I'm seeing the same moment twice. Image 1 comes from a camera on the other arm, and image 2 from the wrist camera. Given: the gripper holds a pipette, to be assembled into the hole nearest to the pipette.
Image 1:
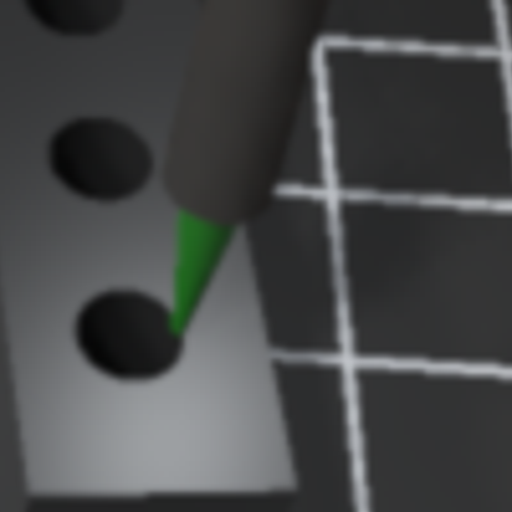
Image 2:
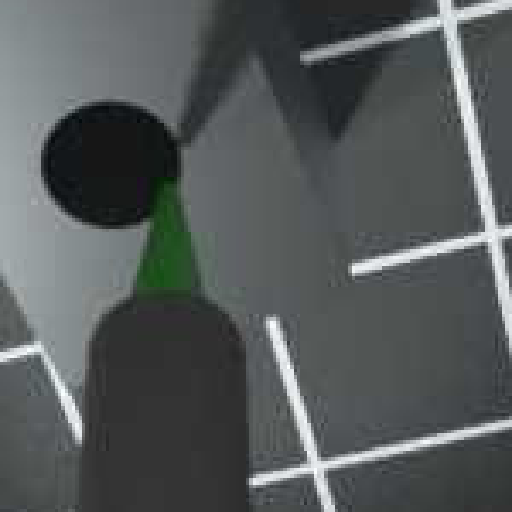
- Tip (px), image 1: (178, 329)
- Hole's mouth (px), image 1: (129, 335)
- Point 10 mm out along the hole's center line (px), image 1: (145, 267)
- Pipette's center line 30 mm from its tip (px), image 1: (239, 99)
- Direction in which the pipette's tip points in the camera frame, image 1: [-0.04, 0.70, 0.71]
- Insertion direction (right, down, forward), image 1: [-0.03, 0.67, 0.74]
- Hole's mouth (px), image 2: (111, 166)
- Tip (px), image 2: (169, 191)
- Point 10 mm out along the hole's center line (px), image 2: (106, 246)
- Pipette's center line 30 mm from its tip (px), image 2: (164, 460)
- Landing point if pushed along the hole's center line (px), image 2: (170, 167)
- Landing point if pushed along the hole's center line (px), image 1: (173, 349)
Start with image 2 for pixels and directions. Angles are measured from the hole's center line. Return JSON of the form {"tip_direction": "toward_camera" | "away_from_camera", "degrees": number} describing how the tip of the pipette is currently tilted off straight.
{"tip_direction": "away_from_camera", "degrees": 2.2}
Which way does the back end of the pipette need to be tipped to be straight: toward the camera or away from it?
The back end needs to be tipped away from the camera.
